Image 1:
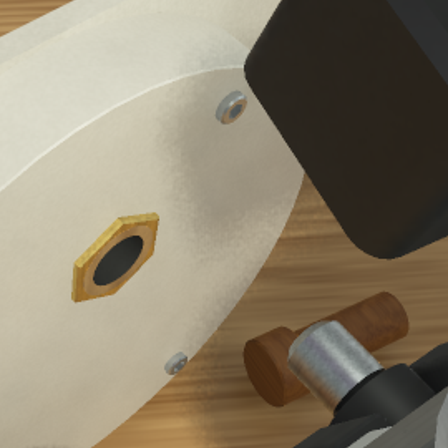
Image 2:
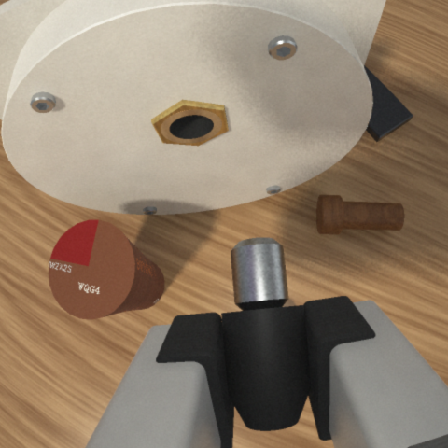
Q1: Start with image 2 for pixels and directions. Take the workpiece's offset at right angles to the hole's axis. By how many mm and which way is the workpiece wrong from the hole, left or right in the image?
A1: 11 mm right
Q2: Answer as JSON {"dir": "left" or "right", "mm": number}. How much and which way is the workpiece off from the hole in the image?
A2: {"dir": "right", "mm": 11}
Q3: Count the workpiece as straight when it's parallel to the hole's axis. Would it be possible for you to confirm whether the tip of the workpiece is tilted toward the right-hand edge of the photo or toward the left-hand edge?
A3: It is tilted toward the right-hand edge.
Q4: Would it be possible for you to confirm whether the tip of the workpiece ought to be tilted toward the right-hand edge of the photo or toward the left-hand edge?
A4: It ought to be tilted toward the left-hand edge.
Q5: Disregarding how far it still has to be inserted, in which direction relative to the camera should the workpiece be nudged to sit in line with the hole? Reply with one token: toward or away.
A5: away
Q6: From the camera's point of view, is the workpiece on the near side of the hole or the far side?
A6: The near side.
